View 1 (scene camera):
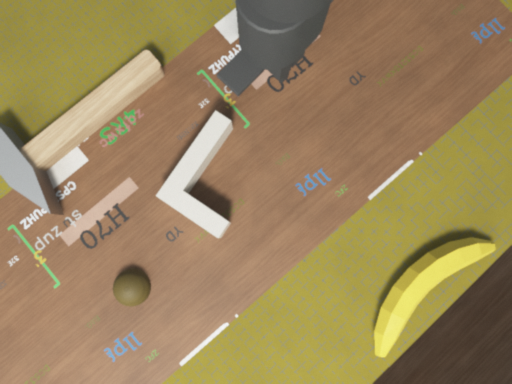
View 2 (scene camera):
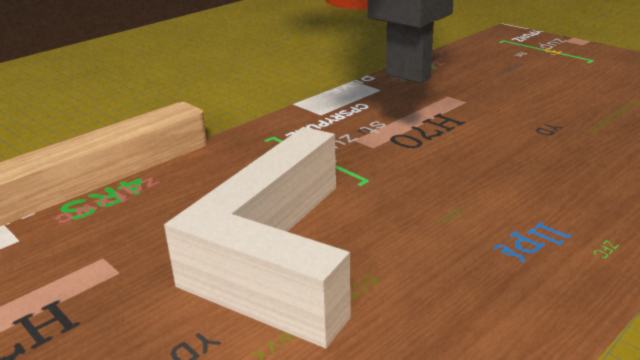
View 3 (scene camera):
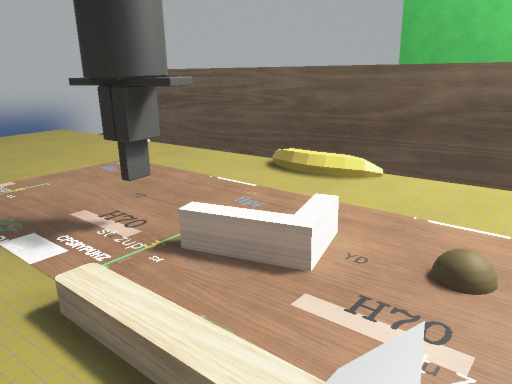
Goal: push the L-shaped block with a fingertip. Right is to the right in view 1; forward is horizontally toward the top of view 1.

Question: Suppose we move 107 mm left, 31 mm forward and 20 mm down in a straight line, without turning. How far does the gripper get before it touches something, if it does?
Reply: All the way
